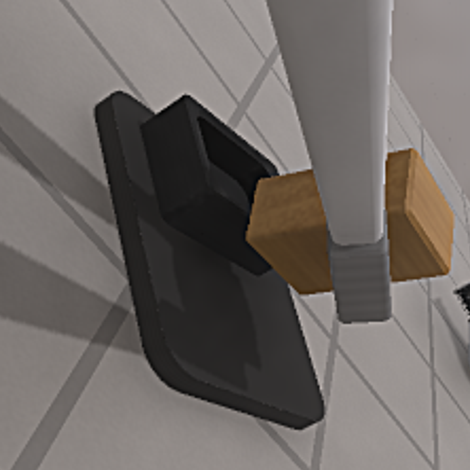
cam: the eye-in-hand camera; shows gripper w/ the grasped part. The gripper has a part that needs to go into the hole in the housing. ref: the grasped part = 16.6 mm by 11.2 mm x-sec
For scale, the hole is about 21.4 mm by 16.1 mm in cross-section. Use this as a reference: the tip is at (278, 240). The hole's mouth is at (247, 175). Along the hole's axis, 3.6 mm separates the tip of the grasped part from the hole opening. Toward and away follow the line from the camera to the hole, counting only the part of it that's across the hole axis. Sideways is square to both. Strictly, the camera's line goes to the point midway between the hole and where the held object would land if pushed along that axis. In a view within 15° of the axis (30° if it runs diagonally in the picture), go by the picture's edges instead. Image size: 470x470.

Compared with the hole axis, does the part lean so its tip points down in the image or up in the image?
up
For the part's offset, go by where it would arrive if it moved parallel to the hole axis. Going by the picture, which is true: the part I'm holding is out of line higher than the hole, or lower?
lower
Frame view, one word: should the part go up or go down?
up
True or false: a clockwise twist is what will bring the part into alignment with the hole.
False
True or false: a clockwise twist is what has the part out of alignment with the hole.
True
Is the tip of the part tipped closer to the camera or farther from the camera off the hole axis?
farther
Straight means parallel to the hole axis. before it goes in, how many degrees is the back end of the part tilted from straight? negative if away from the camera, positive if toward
+11.9°
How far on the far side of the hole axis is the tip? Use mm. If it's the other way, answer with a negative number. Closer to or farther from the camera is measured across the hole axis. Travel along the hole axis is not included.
-13.8
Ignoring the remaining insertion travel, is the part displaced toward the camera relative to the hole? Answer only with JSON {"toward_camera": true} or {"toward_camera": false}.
{"toward_camera": true}
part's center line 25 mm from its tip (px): (430, 213)
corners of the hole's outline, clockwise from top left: (195, 106), (273, 168), (295, 239), (217, 184)
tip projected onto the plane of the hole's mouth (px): (259, 251)
